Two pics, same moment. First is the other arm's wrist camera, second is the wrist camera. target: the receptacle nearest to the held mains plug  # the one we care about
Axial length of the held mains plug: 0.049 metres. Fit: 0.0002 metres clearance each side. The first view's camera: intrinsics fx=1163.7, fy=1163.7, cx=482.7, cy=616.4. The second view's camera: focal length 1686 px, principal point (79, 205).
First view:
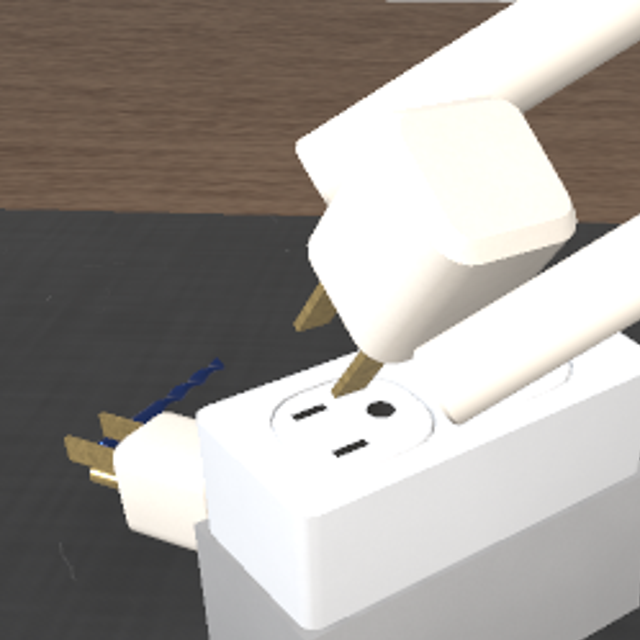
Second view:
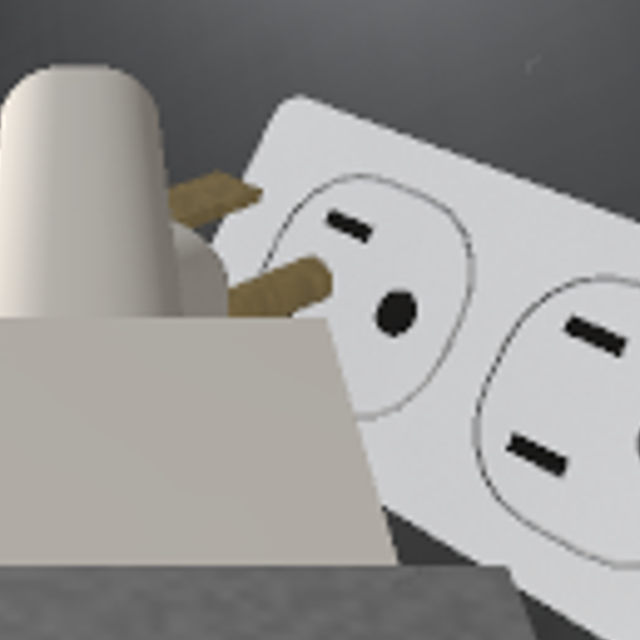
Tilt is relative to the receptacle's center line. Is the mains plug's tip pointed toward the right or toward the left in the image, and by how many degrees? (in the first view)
Toward the left, 21.7°
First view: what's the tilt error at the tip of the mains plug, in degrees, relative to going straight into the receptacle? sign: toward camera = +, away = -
-25.6°
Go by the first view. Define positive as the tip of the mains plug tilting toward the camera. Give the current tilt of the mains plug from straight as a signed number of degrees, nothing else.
-25.6
